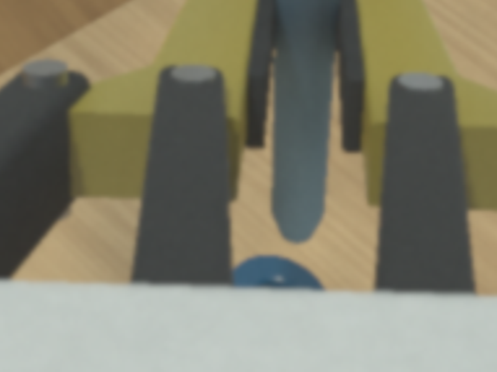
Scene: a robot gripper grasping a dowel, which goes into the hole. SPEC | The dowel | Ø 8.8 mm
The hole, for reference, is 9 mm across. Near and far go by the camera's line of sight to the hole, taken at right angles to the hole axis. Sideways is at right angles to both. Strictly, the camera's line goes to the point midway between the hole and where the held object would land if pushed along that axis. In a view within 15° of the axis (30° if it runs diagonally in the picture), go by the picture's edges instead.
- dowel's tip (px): [296, 230]
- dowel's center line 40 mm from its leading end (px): [304, 56]
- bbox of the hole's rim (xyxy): [253, 278, 304, 324]
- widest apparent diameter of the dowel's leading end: 34 px
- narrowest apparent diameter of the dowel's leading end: 27 px
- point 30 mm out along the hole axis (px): [342, 190]
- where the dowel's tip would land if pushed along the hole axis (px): [274, 271]
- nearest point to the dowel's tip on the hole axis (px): [302, 260]
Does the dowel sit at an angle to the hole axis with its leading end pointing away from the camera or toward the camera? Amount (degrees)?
away, 8°
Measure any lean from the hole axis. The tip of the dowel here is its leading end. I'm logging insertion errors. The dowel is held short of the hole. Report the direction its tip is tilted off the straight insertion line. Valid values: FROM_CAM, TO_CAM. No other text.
FROM_CAM
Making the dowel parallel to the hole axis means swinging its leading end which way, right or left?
left
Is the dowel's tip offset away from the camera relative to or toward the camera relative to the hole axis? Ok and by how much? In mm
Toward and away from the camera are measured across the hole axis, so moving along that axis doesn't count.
away, 5.0 mm
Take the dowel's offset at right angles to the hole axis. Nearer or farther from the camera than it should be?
farther
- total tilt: 18°
